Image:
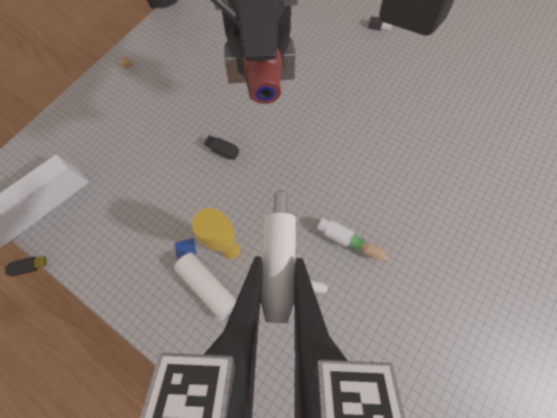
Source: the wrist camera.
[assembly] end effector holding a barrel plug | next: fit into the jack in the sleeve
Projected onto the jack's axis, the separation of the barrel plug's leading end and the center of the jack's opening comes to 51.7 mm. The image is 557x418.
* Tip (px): (281, 192)
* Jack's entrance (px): (265, 93)
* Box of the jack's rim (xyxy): [258, 89, 271, 98]
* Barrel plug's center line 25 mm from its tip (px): (279, 252)
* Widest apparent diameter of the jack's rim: 13 px
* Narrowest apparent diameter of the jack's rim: 9 px
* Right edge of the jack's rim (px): (271, 93)
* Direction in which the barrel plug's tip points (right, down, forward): [0.04, -0.94, 0.34]
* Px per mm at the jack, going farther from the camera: 1.5
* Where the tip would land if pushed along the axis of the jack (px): (271, 93)

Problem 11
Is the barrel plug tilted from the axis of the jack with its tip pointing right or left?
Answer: Right

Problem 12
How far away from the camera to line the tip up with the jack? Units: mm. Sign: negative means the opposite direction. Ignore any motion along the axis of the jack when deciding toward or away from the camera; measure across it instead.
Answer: 0

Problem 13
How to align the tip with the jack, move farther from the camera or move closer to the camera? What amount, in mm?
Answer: 0 mm

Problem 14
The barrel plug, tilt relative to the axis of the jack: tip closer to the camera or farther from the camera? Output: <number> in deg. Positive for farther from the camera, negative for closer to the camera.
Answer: -1
